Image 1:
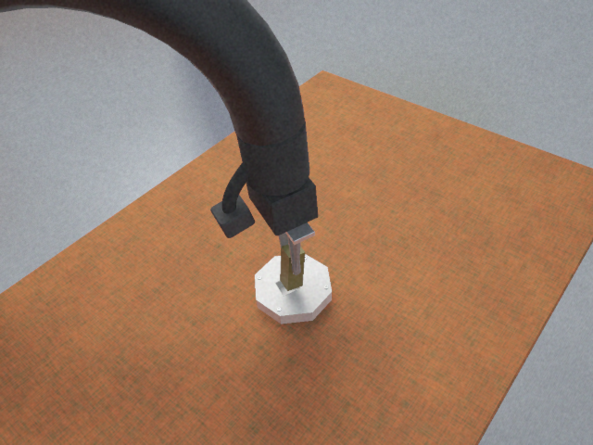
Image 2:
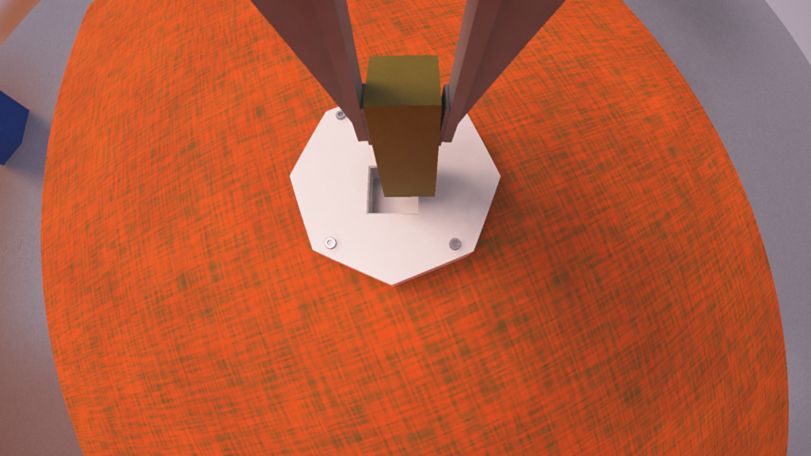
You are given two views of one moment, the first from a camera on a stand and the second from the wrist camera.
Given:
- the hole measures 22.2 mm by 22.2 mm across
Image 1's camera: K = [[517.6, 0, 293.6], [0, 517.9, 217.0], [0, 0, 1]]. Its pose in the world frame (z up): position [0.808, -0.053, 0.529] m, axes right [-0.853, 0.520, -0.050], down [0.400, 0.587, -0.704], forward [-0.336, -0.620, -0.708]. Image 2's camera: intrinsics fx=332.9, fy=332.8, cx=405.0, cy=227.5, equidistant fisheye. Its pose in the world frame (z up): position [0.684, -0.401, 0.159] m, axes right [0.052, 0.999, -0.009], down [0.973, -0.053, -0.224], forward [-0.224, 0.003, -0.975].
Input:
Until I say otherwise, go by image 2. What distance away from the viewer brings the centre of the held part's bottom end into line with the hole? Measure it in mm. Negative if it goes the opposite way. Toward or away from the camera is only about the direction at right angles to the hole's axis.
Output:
-1.8
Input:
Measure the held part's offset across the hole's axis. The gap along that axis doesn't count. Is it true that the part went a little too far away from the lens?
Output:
Yes
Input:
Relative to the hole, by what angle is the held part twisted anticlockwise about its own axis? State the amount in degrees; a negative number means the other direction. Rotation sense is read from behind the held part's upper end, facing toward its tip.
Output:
0.0
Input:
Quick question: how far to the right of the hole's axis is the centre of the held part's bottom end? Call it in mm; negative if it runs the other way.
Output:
+7.5
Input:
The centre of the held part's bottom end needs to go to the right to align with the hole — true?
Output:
no
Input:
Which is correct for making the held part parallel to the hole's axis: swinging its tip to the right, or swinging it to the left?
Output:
left
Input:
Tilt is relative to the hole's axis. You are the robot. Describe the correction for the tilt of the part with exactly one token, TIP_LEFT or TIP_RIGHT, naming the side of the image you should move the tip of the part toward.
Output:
TIP_LEFT
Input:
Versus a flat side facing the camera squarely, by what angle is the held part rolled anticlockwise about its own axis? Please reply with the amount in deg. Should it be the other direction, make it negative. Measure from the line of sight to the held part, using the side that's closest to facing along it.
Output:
-3.9
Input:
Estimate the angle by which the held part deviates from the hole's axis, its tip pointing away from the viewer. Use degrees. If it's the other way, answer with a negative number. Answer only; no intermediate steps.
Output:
-7.3
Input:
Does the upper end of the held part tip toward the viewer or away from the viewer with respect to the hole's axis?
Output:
away
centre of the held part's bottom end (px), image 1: [291, 282]
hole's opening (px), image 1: [287, 285]
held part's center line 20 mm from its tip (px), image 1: [291, 271]
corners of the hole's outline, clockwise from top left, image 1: [275, 282], [291, 275], [299, 288], [283, 295]
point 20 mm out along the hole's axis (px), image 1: [286, 275]
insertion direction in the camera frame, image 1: [0.05, 0.70, 0.71]
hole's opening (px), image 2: [393, 189]
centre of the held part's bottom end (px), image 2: [409, 174]
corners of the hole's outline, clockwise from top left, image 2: [370, 166], [417, 166], [418, 213], [368, 212]
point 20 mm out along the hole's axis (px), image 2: [391, 172]
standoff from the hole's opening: 11.8 mm
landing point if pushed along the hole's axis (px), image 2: [409, 184]
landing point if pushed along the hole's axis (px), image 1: [291, 288]
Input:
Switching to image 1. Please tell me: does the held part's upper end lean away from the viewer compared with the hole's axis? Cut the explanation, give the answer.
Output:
yes
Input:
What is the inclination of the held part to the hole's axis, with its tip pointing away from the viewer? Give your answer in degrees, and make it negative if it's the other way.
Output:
-4.8
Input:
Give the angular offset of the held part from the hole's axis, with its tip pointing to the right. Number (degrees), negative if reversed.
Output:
-5.7
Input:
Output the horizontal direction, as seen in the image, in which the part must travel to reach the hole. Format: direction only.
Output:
left
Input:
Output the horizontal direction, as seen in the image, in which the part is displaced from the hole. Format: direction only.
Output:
right
